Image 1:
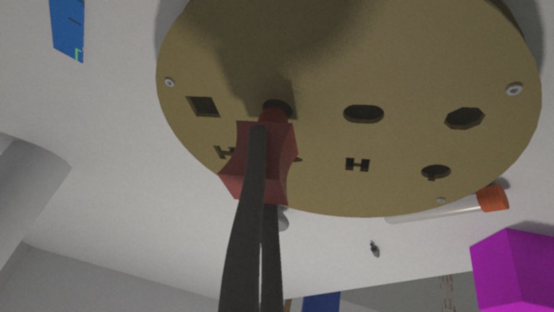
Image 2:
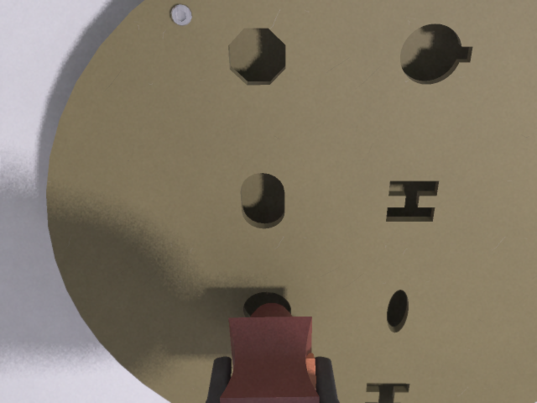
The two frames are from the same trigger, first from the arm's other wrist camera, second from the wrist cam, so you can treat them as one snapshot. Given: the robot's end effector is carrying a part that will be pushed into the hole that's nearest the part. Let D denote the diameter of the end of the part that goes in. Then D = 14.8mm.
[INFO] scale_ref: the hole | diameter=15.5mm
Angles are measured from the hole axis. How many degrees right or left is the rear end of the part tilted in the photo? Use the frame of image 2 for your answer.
2° right.
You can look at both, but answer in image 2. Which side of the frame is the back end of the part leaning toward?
Right
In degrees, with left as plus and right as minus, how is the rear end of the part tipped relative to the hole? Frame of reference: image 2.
-2°
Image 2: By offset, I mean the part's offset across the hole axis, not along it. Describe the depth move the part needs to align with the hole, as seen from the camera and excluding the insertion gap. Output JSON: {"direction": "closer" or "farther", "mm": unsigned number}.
{"direction": "closer", "mm": 1.0}
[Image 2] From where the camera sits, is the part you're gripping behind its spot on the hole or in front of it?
Behind
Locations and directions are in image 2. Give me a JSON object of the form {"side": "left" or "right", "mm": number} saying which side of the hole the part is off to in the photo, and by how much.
{"side": "right", "mm": 1.5}
